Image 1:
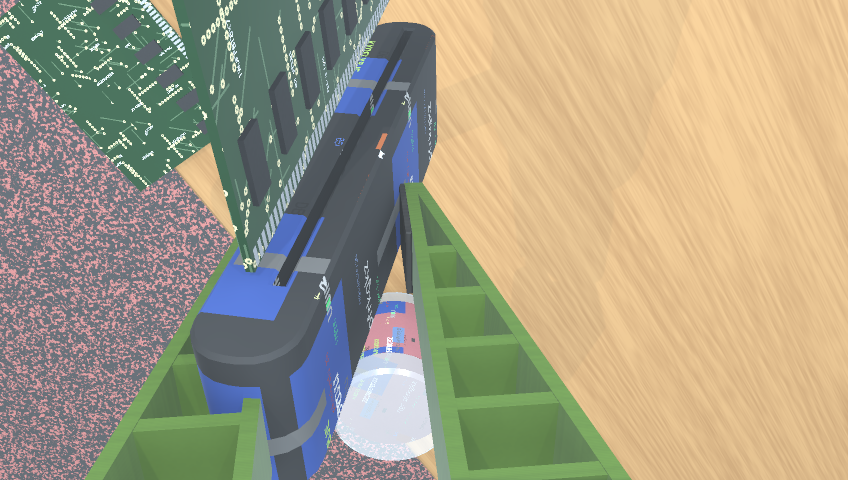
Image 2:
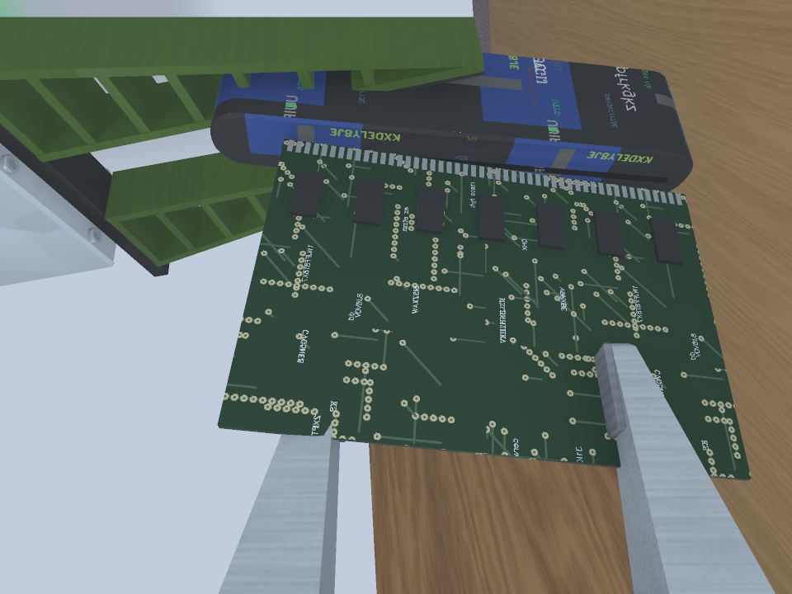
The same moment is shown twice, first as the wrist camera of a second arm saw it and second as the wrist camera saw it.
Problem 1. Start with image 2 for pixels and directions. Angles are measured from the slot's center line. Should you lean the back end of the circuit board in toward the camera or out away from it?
away
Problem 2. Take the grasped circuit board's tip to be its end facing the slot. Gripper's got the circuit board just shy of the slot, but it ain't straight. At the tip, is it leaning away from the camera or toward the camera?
Away
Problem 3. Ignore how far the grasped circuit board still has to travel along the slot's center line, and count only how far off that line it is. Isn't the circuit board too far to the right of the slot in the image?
Yes
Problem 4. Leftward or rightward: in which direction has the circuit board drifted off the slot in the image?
Rightward
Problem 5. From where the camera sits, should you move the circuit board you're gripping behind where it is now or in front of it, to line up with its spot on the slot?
Behind
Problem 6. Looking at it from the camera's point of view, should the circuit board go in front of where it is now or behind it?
behind
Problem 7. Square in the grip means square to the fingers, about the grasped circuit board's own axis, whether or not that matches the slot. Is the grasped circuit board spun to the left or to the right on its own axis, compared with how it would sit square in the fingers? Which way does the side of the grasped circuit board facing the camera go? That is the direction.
right
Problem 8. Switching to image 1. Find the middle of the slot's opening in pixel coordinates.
[358, 127]
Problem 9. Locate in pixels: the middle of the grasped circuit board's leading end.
[334, 105]
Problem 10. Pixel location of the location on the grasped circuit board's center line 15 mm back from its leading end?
[324, 38]
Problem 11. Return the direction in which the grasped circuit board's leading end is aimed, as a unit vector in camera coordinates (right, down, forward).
[0.06, 0.75, 0.65]
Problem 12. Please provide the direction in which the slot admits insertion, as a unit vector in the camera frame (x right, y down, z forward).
[0.02, 0.80, 0.61]
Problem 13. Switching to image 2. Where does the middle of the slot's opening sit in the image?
[483, 166]
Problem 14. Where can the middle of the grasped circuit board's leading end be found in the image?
[489, 168]
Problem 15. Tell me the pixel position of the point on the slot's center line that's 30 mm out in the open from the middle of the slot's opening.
[491, 267]
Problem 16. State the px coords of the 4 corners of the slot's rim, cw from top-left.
[292, 147], [662, 178], [658, 184], [293, 153]
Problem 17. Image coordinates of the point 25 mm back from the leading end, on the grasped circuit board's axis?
[490, 252]
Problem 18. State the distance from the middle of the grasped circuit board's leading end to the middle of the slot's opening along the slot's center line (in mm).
4.6
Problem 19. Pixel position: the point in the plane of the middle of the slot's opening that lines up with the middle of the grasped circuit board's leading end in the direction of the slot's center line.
[488, 154]
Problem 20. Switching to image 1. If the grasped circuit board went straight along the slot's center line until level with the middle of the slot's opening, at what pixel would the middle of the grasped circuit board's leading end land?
[336, 125]
